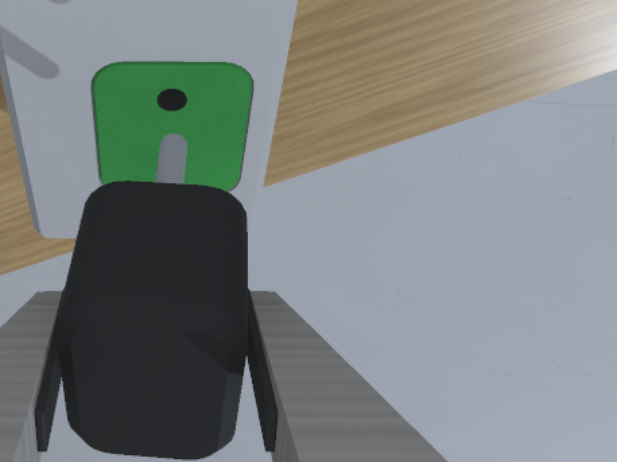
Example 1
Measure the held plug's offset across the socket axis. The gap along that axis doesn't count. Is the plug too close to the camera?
Yes.

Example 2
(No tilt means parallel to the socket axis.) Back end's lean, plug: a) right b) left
b

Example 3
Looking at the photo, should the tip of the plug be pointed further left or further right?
It should be pointed further left.

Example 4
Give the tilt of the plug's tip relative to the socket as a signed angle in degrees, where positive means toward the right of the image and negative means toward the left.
+5°

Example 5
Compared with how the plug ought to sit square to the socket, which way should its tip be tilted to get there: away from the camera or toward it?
Toward it

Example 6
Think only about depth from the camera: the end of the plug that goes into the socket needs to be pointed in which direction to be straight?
Toward the camera
